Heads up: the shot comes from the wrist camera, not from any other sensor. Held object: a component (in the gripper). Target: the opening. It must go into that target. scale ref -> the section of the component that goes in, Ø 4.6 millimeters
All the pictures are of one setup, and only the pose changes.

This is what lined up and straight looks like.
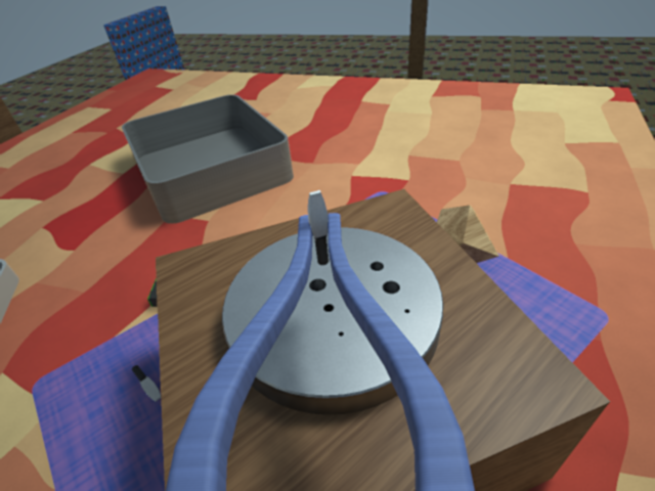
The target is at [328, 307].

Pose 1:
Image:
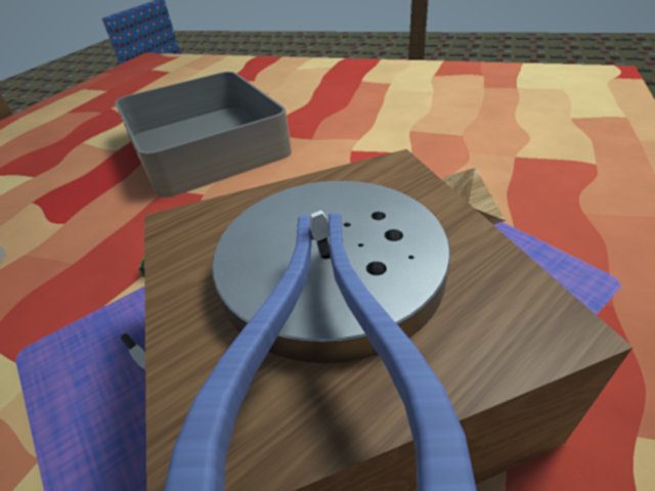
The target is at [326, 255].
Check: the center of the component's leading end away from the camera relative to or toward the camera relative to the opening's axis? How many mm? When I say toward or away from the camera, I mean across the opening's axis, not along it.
away, 1.8 mm

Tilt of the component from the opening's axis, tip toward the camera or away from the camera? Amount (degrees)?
away, 26°

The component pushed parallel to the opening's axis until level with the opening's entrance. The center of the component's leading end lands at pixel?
[324, 252]

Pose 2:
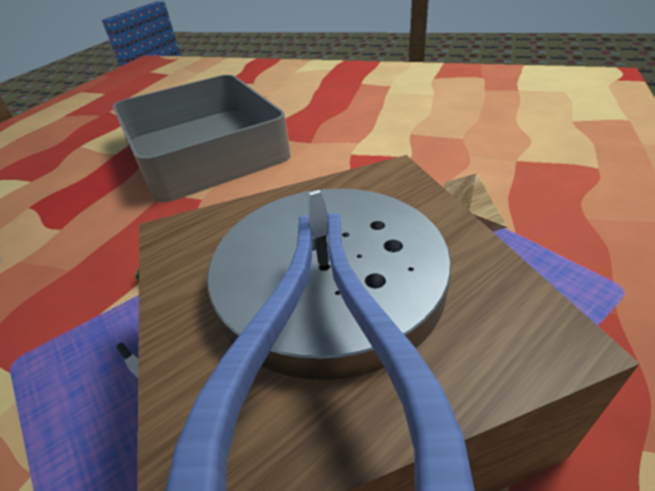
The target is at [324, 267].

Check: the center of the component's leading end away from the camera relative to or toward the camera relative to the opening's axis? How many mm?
0.0 mm

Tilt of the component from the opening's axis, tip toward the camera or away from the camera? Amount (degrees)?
0°

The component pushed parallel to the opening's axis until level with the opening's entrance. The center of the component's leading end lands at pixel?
[324, 267]

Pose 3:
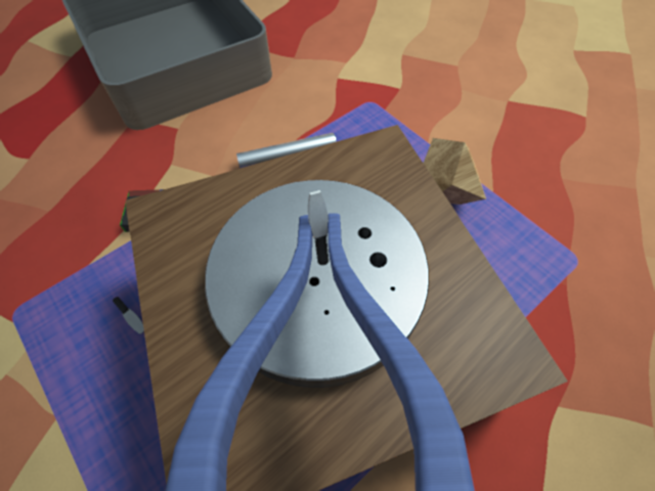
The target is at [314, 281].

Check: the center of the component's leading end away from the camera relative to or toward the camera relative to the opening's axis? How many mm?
toward, 0.5 mm

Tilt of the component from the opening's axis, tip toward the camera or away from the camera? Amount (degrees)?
toward, 18°

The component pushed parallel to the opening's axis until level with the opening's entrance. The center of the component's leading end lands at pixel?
[323, 282]

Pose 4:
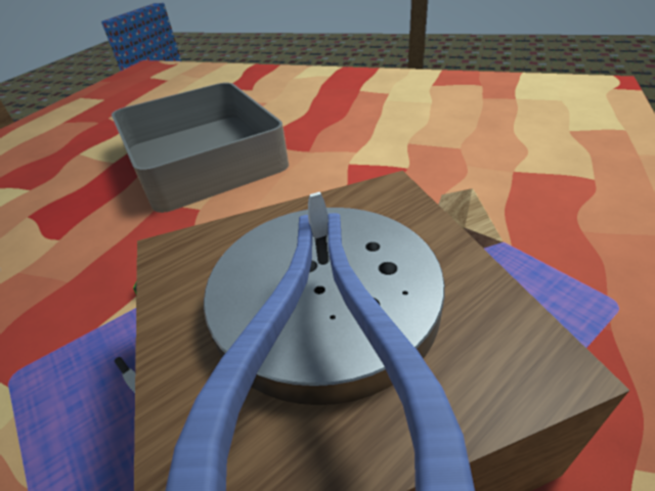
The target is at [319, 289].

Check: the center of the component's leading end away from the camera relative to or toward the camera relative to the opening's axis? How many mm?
away, 5.2 mm

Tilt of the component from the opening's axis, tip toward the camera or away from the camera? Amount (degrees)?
away, 2°

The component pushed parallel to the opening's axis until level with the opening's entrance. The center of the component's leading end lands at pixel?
[325, 279]

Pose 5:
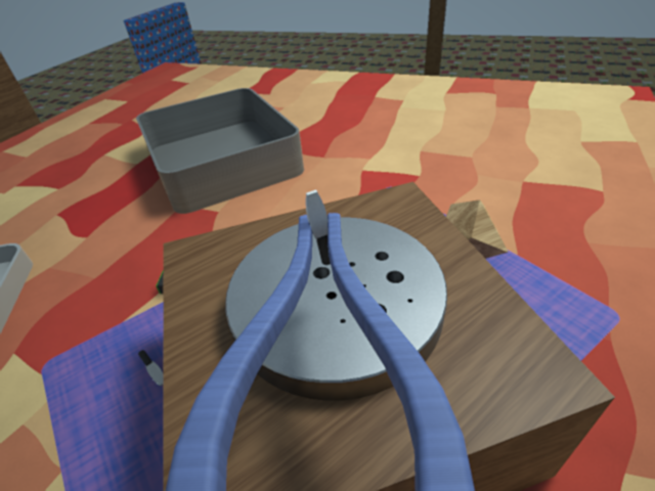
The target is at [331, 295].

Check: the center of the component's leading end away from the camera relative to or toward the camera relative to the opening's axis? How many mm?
toward, 3.7 mm

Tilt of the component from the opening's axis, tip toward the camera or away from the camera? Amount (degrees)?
toward, 1°

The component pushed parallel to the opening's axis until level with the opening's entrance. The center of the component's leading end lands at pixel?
[331, 301]

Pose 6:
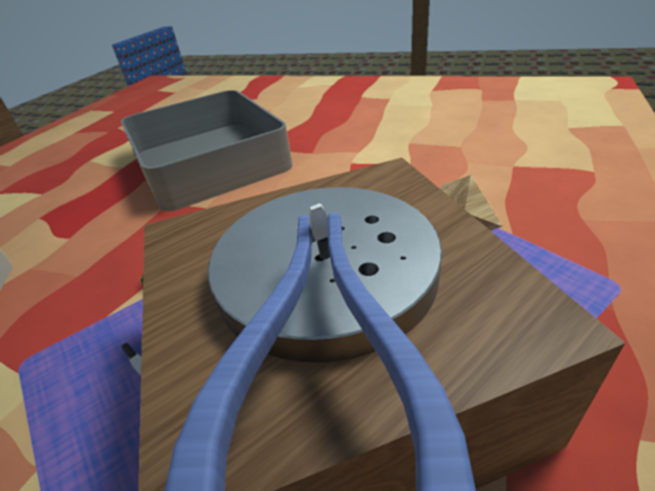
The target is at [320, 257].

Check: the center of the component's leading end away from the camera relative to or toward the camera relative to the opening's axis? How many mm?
toward, 2.5 mm

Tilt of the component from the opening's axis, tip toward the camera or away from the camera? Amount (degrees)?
away, 20°

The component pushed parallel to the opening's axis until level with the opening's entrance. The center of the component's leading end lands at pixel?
[326, 260]

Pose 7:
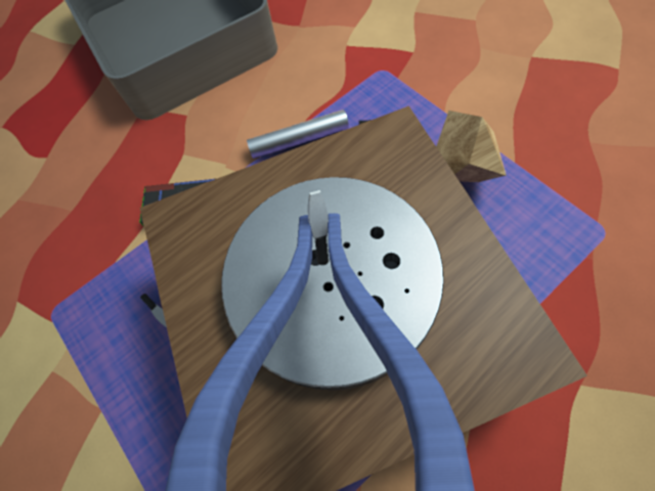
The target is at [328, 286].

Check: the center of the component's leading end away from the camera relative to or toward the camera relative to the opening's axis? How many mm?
away, 3.4 mm

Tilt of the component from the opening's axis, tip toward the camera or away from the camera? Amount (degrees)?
toward, 24°

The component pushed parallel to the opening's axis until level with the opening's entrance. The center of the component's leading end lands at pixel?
[327, 279]
